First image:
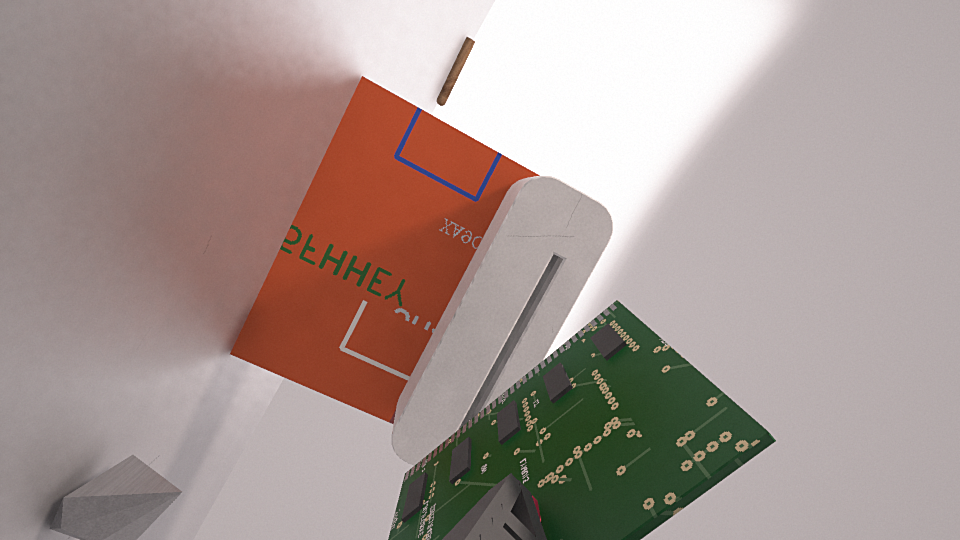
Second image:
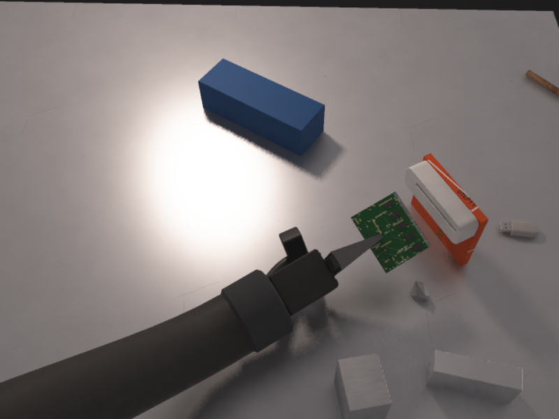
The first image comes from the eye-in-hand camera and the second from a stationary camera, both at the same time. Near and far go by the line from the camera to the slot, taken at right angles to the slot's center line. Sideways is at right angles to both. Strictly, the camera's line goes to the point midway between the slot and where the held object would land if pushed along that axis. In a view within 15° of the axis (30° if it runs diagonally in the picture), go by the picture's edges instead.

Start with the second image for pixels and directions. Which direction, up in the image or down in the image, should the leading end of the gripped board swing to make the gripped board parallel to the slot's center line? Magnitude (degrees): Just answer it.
down, 5.5 degrees
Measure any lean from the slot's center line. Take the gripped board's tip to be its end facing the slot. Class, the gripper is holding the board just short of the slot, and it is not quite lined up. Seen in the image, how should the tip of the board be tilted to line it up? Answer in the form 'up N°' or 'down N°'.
down 5.5°
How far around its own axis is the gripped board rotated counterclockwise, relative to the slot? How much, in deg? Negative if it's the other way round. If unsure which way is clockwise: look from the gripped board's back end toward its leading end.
-20.5
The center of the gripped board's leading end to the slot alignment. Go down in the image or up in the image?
up
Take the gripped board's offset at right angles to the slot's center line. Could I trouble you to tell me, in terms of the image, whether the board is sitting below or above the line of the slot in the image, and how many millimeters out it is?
Below, 1.3 mm
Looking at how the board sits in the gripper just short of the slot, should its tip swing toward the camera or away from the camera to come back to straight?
Its tip should swing 2.1° away from the camera.
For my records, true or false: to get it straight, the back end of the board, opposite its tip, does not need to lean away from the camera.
True
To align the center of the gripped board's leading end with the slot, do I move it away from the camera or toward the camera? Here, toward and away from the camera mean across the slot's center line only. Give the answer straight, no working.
toward
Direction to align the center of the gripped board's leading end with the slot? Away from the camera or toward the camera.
toward
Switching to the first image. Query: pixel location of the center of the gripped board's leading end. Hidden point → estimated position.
[508, 391]
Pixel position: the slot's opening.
[503, 358]
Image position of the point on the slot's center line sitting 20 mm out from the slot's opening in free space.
[514, 384]
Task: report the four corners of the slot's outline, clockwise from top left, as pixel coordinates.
[554, 254], [563, 259], [455, 457], [445, 453]
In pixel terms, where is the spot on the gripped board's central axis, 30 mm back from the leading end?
[518, 463]
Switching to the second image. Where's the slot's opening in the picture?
[435, 207]
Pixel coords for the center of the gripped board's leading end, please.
[413, 218]
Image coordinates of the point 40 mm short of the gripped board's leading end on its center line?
[383, 236]
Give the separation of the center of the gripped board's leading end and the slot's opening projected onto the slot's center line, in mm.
28.4 mm
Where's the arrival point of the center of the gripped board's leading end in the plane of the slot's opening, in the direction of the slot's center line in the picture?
[434, 208]
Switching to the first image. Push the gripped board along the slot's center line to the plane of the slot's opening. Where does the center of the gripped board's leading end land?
[494, 353]
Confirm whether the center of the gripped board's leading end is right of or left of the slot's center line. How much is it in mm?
left, 2.0 mm
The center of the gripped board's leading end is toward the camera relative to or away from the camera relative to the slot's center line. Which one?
toward
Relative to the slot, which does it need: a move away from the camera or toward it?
away
